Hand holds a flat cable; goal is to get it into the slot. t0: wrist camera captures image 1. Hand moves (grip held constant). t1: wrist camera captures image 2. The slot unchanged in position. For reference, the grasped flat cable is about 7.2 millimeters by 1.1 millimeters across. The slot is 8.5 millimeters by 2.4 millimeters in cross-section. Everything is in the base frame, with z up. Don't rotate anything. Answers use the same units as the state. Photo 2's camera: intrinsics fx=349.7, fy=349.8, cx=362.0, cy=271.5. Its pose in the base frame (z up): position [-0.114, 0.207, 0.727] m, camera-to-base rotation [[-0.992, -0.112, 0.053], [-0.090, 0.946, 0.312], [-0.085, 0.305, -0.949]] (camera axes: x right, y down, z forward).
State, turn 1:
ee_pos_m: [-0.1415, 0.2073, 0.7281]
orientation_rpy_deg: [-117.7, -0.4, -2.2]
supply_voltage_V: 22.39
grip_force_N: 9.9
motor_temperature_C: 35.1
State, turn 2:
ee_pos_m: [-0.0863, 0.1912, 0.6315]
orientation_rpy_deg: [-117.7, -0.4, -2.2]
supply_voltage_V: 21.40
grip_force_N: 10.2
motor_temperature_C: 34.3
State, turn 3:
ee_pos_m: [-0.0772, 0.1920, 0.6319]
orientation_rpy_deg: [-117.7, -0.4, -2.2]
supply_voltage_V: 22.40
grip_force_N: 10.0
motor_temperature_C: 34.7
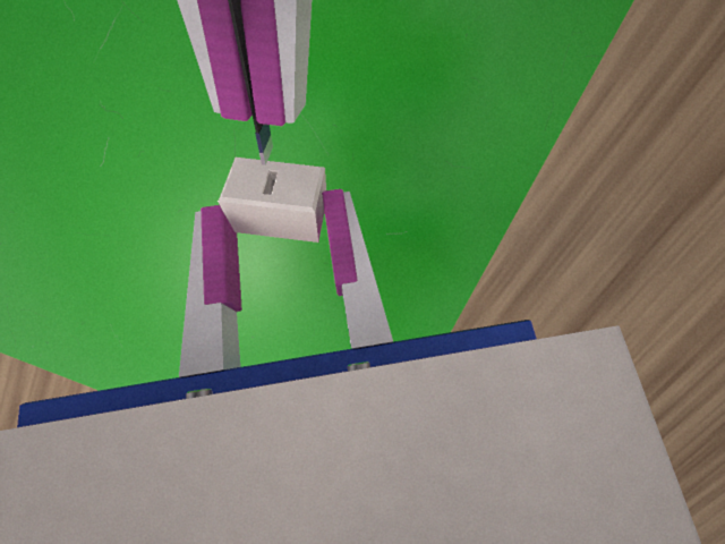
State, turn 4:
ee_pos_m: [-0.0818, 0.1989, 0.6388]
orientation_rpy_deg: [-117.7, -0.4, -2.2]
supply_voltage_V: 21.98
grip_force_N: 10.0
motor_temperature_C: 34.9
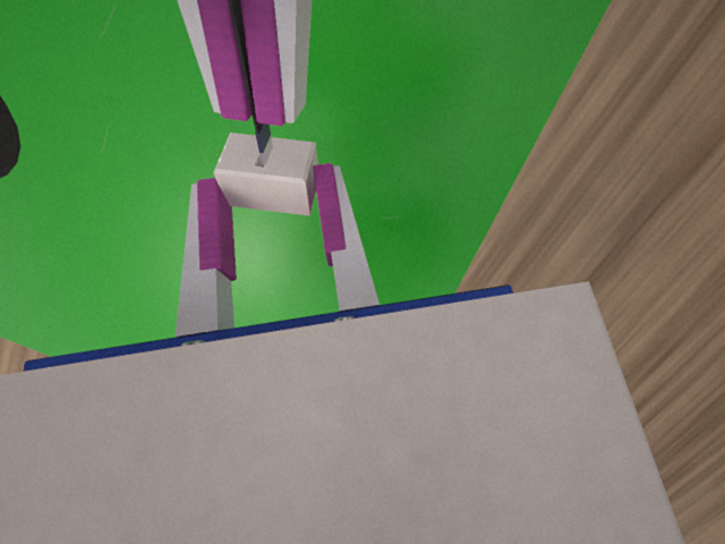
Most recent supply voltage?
21.98 V
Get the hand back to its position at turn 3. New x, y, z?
[-0.0772, 0.1920, 0.6319]
